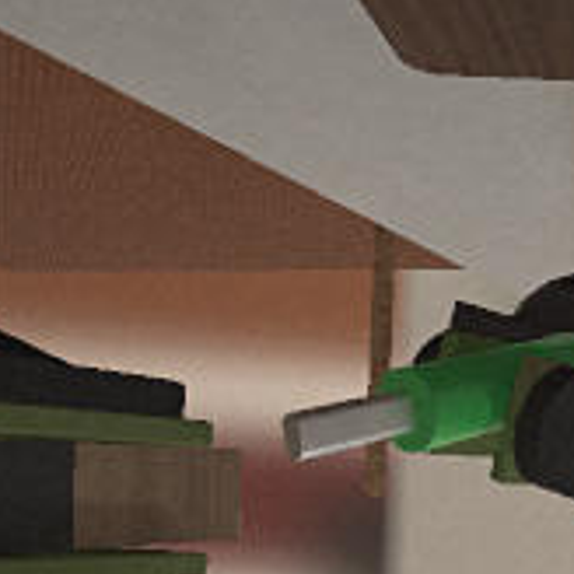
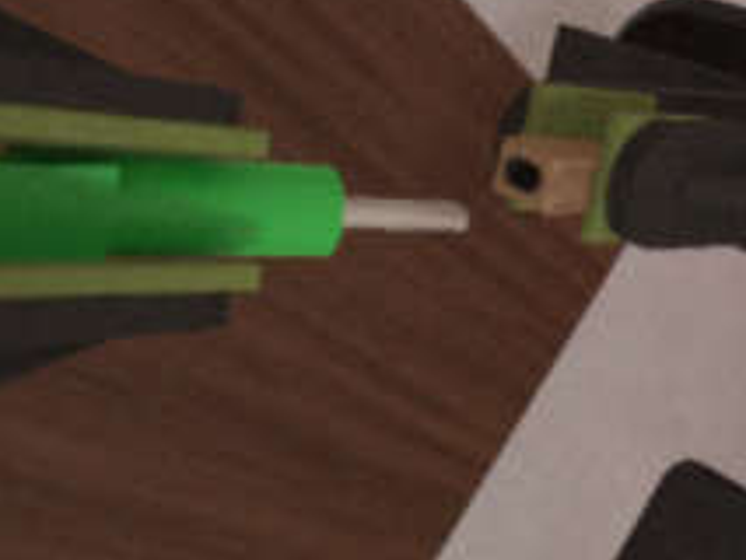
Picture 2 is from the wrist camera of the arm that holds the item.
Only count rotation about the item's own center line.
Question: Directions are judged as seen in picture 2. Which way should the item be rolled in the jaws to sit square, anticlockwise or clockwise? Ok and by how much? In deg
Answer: Anticlockwise, 14°
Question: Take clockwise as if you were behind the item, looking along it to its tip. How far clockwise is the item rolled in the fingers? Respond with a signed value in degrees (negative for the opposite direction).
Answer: 14
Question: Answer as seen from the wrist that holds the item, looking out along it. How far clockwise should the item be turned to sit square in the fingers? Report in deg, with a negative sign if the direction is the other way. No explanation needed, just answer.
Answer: -14
